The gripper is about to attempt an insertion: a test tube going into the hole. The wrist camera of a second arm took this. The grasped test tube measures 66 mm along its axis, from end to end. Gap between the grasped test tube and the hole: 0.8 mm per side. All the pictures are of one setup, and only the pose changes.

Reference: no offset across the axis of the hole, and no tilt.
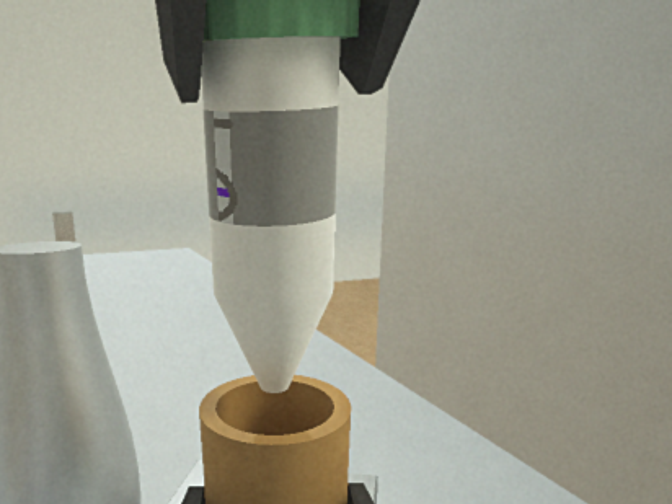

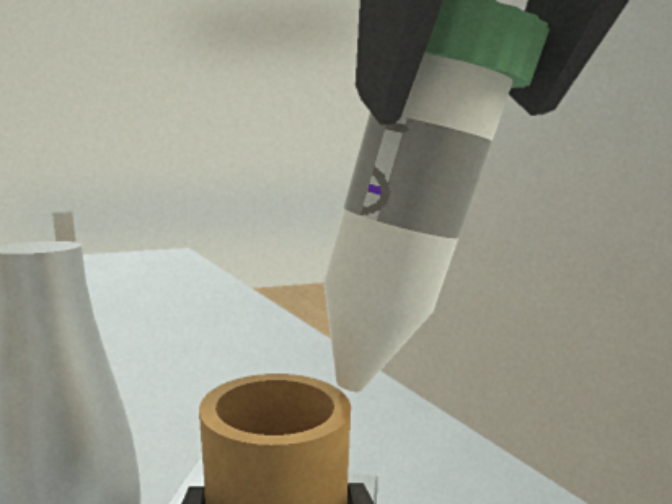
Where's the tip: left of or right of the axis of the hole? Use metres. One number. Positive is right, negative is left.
0.0144
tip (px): [349, 386]
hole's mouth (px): [274, 405]
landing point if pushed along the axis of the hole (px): [349, 392]

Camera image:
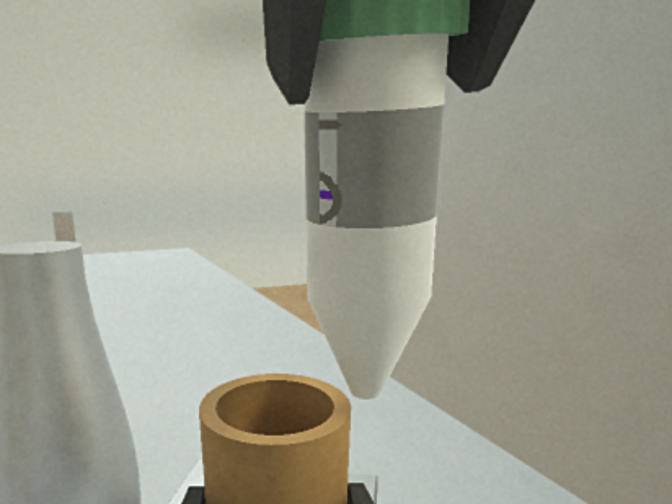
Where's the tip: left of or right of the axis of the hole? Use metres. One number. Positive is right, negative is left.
0.0170
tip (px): [365, 393]
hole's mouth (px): [274, 405]
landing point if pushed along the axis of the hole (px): [364, 409]

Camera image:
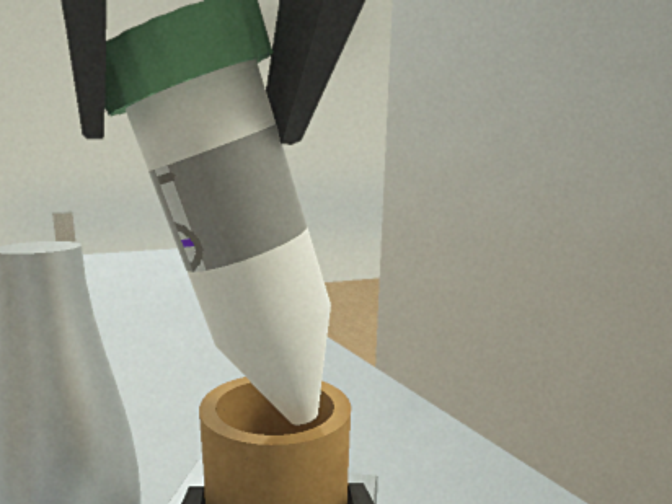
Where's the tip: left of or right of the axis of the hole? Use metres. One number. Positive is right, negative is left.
0.0054
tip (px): [303, 417]
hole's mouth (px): [274, 405]
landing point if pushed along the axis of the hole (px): [303, 421]

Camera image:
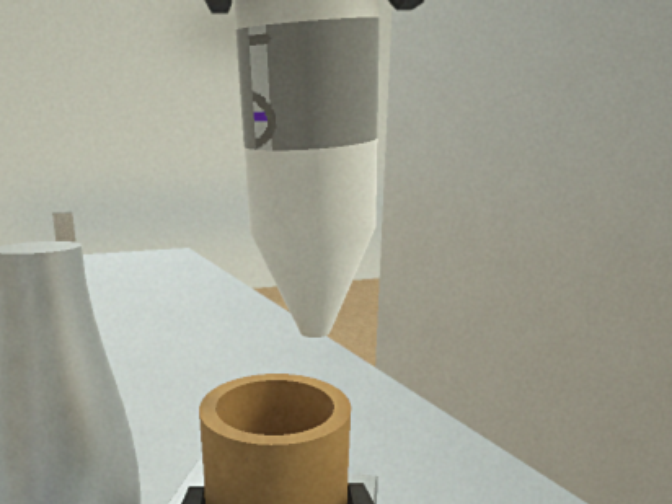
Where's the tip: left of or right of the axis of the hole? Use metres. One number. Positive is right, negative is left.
0.0075
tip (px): [315, 332]
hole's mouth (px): [274, 405]
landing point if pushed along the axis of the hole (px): [313, 406]

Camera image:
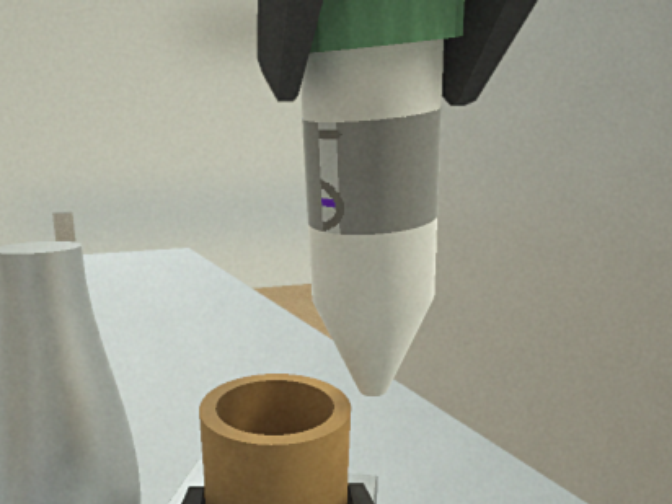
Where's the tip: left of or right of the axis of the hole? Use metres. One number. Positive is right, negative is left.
0.0185
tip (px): [373, 390]
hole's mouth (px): [274, 405]
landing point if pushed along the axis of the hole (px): [372, 403]

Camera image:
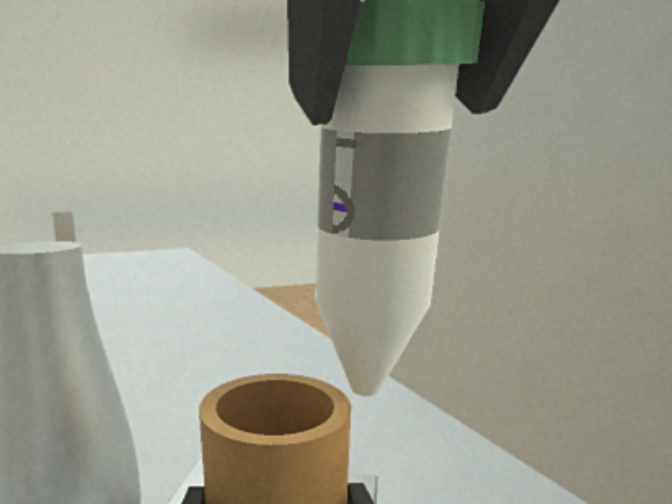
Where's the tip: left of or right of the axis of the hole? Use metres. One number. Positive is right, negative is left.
0.0174
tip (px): [365, 390]
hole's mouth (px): [274, 405]
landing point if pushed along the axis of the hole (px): [364, 391]

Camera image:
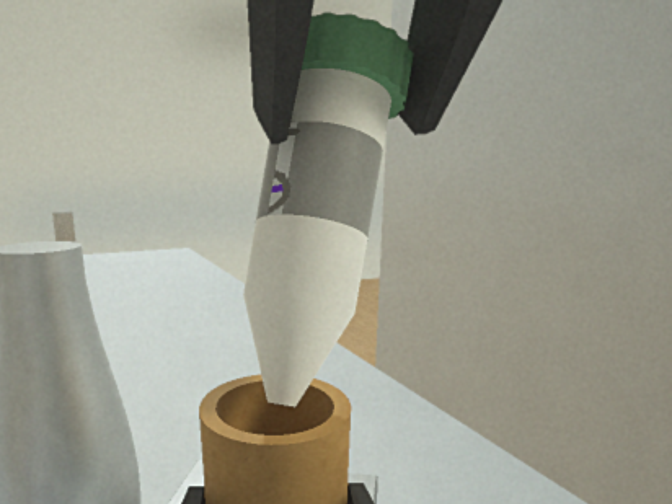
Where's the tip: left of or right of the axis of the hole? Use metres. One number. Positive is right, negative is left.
0.0013
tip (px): [281, 404]
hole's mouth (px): [274, 405]
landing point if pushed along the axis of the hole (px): [281, 412]
